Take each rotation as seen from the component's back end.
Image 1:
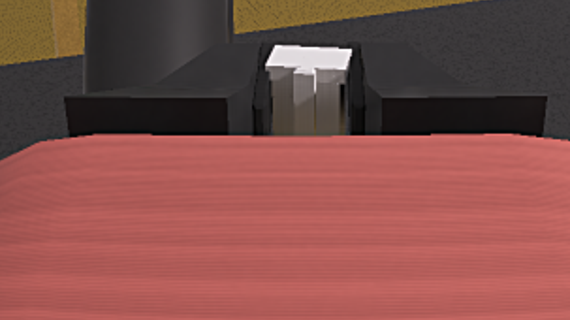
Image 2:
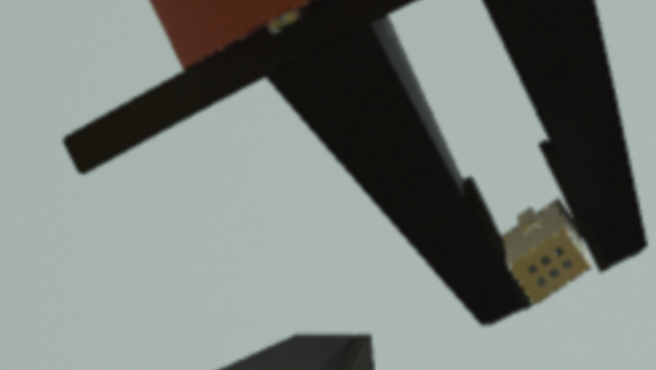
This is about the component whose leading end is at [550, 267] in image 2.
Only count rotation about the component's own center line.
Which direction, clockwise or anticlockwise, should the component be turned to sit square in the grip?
anticlockwise
